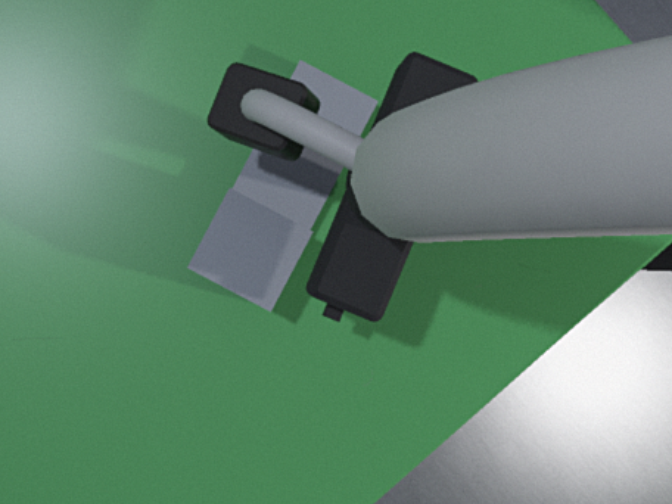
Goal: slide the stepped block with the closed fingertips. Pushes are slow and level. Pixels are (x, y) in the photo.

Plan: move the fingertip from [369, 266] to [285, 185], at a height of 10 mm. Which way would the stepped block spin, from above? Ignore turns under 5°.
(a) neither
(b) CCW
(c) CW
b
